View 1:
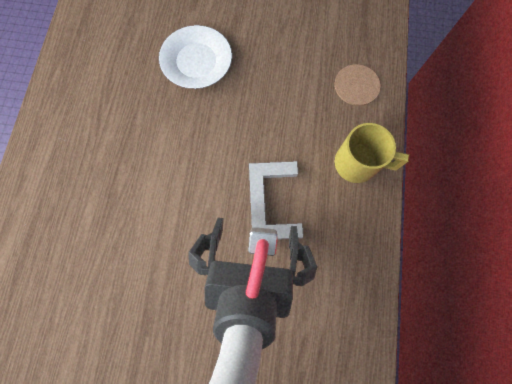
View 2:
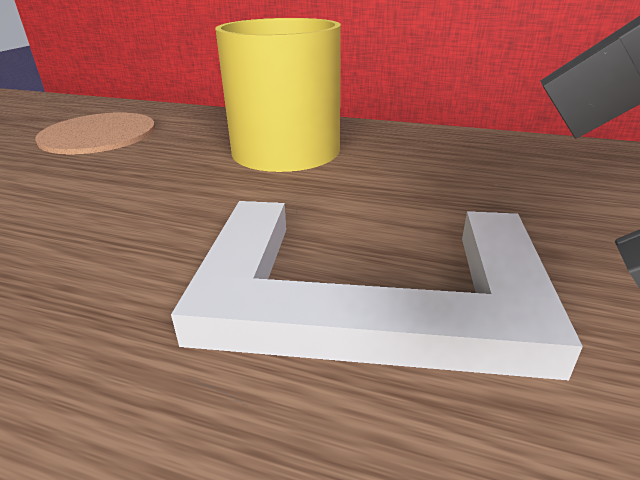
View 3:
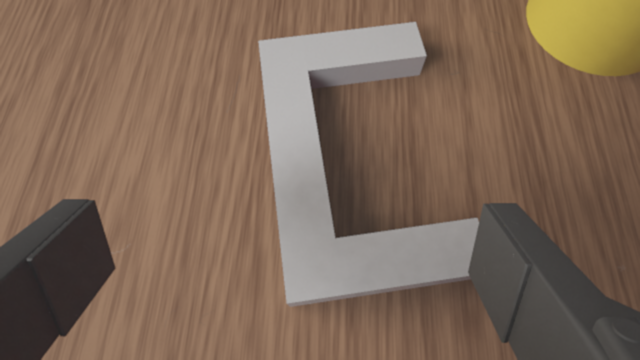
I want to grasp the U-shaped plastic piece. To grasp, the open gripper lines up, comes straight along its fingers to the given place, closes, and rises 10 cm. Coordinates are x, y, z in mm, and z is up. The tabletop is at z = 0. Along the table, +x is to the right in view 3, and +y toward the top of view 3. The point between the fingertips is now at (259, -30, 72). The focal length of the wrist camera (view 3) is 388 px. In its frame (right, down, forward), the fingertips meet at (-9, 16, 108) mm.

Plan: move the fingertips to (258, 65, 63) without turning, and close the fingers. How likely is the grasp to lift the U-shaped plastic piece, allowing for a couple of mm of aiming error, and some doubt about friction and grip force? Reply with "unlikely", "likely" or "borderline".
unlikely

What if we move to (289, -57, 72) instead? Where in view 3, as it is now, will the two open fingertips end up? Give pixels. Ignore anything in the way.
(202, 339) and (613, 345)

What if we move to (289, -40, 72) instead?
(209, 270) and (593, 275)
